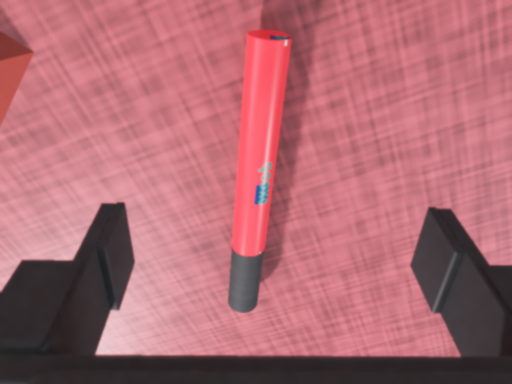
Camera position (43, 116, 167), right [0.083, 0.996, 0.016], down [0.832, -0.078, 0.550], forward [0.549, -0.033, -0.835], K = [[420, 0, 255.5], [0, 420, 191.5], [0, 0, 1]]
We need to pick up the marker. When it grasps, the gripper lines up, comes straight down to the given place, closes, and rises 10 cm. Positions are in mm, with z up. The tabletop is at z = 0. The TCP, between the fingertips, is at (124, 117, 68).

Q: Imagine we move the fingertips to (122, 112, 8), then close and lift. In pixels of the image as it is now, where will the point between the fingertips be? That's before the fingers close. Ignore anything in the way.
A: (256, 142)

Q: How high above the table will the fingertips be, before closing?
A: 8 mm

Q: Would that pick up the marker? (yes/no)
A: yes
